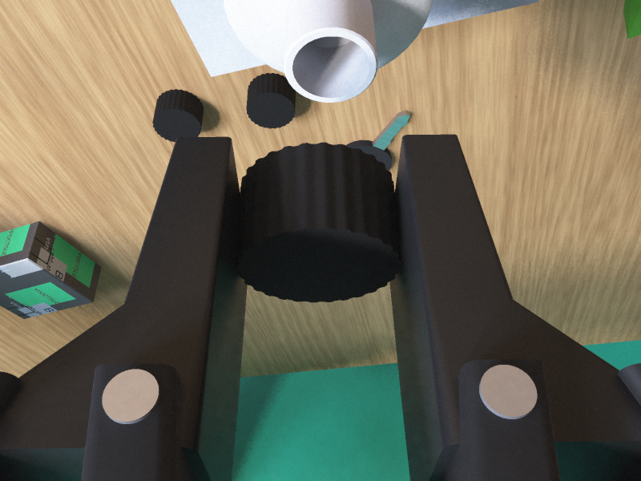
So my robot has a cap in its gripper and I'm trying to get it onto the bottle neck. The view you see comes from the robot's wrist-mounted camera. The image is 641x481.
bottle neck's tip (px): (331, 68)
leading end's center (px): (317, 190)
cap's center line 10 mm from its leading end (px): (318, 255)
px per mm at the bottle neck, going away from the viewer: 4.7
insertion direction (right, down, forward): [-0.02, -0.82, 0.57]
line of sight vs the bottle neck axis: 40 degrees
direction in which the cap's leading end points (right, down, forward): [-0.02, -0.87, 0.49]
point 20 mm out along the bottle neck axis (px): (334, 156)
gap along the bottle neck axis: 30.0 mm
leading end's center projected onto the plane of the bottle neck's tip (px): (315, 47)
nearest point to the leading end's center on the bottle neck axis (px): (336, 209)
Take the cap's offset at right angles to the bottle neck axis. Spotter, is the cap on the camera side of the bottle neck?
Yes
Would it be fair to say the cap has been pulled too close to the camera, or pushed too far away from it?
pulled
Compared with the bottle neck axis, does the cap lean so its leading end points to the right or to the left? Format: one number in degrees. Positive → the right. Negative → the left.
0
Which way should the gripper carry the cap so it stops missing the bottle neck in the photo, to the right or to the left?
It should carry it to the right.
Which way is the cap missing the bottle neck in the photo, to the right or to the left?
It's missing it to the left.
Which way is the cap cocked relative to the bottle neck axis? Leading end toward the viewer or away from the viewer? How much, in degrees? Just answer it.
5 degrees toward
